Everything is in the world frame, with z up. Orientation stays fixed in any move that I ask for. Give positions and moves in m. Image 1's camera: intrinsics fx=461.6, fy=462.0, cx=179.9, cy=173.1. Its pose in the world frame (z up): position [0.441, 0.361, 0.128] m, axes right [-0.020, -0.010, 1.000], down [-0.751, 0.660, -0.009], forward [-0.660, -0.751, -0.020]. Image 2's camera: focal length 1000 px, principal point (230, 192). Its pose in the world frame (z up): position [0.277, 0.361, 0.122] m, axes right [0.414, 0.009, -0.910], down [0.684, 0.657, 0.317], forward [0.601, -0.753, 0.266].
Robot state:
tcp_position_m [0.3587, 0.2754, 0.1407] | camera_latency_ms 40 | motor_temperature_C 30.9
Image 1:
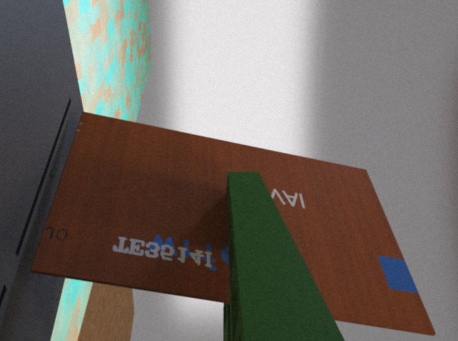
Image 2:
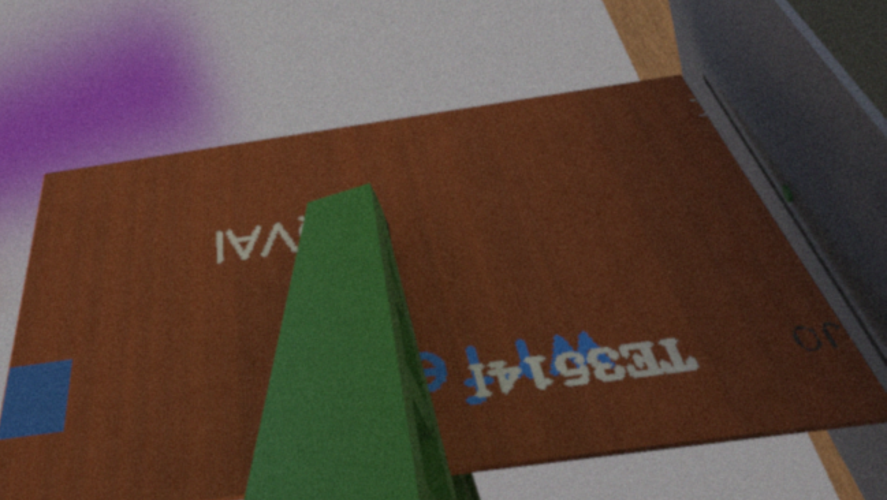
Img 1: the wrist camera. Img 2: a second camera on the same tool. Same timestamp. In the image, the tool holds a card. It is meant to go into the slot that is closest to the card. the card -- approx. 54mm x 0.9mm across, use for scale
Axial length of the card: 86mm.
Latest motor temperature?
30.9 C

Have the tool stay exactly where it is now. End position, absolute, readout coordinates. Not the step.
[0.3587, 0.2754, 0.1407]
